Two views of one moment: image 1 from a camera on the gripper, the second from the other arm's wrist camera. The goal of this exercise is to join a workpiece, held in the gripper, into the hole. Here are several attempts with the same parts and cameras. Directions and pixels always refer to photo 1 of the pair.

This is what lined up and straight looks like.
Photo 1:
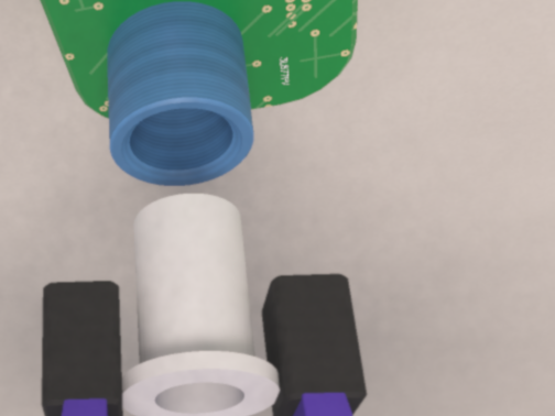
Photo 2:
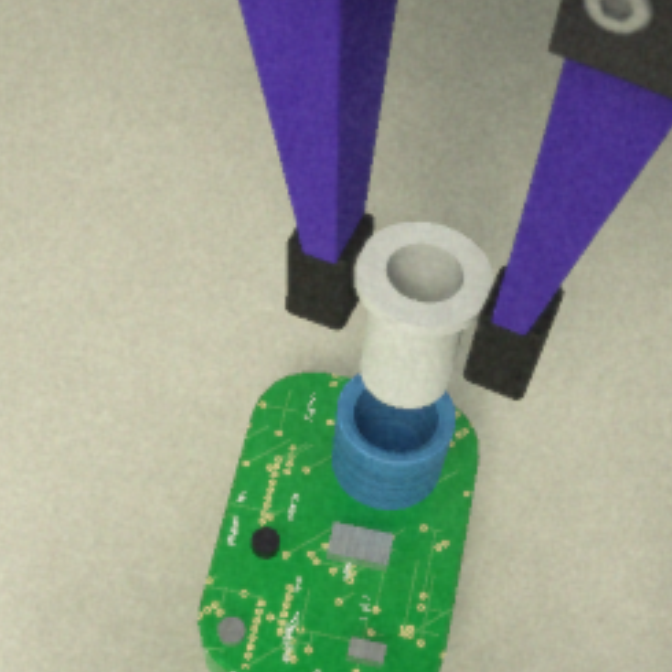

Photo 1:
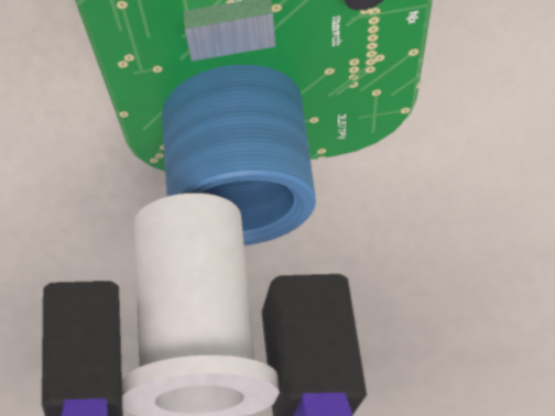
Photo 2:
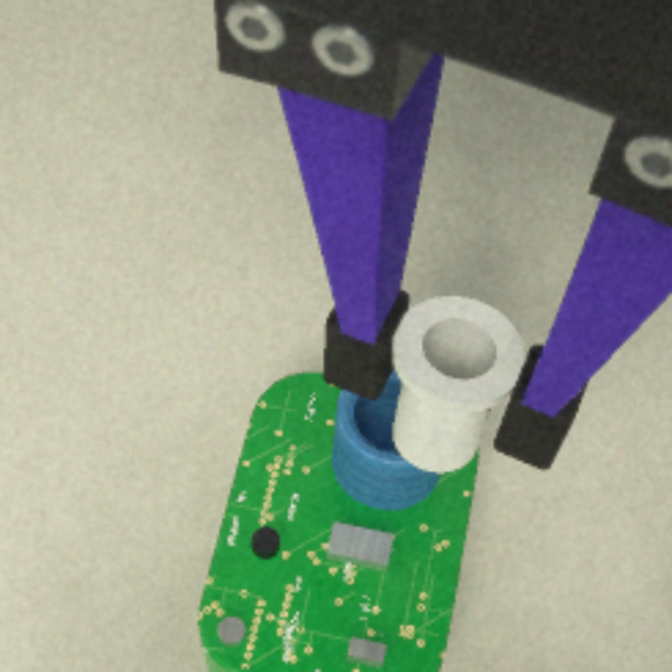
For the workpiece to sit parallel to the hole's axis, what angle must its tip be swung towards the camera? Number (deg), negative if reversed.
0

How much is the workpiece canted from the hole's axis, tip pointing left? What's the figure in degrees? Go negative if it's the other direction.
0

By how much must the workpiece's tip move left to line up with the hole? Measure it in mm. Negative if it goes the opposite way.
-6.8
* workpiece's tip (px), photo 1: (187, 221)
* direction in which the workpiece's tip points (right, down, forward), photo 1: [-0.01, -0.91, 0.41]

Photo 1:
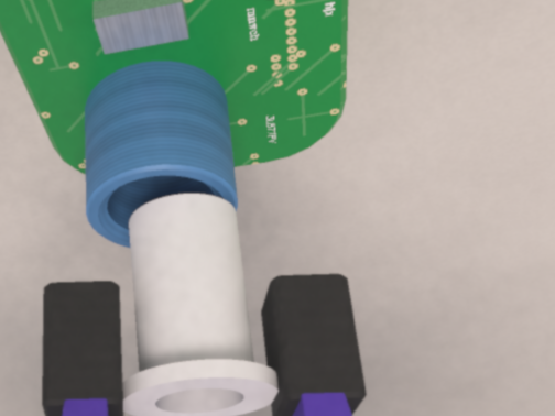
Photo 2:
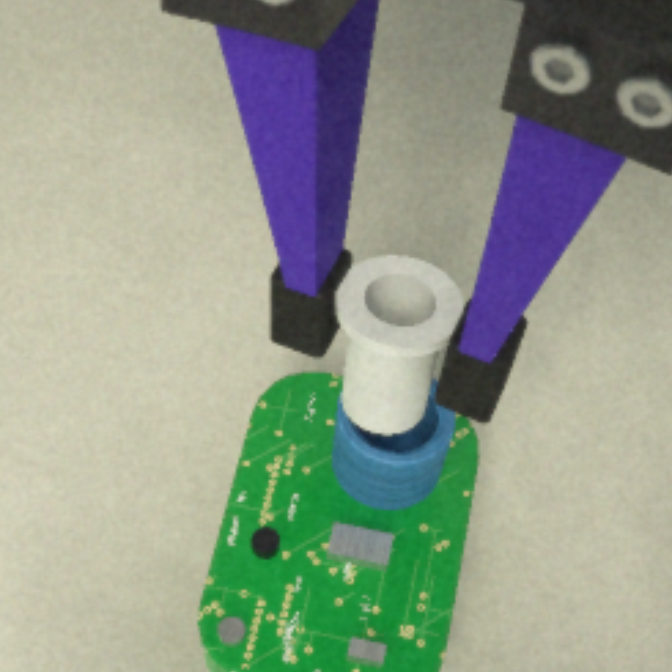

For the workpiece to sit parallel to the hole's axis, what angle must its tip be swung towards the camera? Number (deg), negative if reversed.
-5

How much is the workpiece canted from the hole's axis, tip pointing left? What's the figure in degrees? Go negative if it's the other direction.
+1

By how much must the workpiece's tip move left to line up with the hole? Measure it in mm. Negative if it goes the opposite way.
+2.5
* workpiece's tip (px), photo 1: (182, 220)
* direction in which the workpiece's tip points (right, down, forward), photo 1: [-0.04, -0.93, 0.38]

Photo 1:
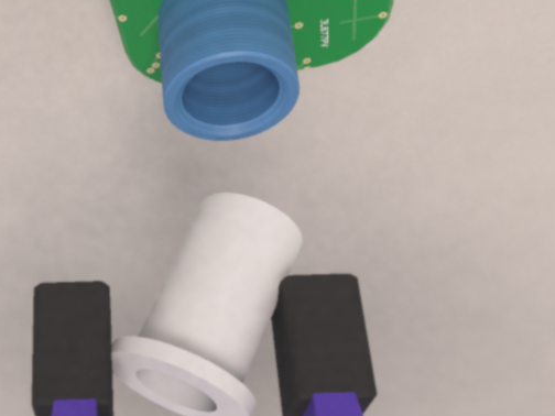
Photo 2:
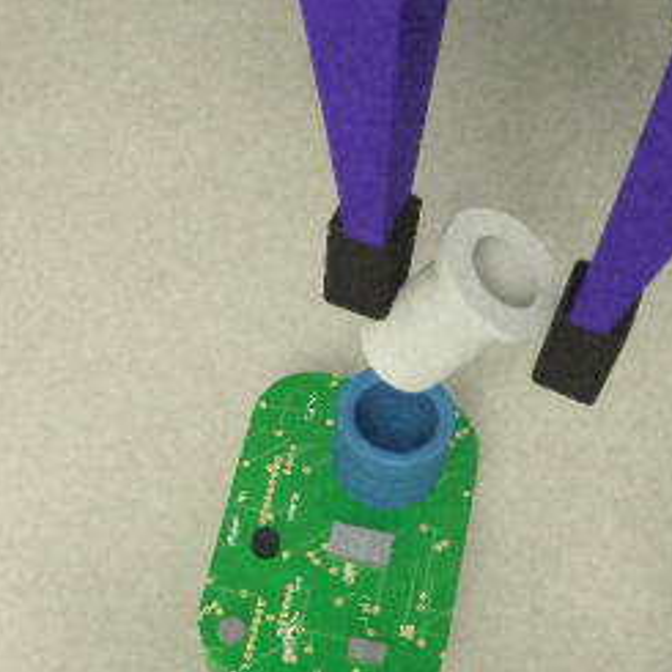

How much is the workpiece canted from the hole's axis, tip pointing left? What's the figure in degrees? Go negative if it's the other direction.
-27

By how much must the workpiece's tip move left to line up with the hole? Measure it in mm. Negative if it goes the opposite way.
+0.8
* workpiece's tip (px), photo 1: (250, 225)
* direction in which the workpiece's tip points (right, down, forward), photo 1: [0.43, -0.85, 0.31]

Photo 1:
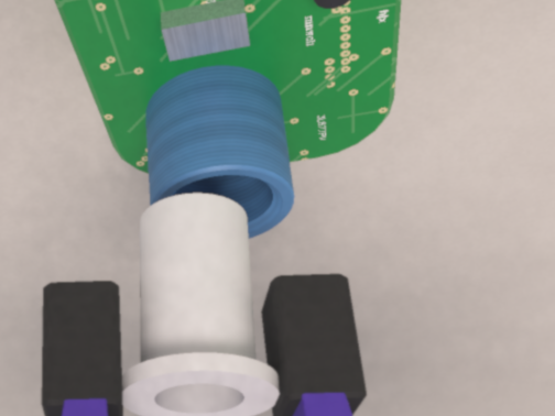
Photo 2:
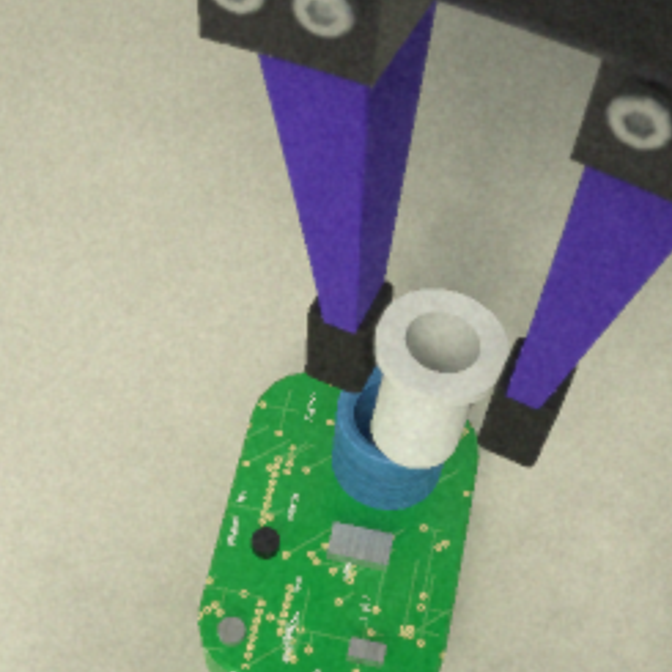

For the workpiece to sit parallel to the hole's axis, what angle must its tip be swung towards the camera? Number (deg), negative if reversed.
-1

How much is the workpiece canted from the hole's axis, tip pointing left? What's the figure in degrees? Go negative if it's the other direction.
-2

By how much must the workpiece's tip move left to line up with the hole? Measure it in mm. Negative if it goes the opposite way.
-3.8
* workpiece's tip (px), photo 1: (193, 222)
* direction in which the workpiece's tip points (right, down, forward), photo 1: [0.02, -0.90, 0.43]
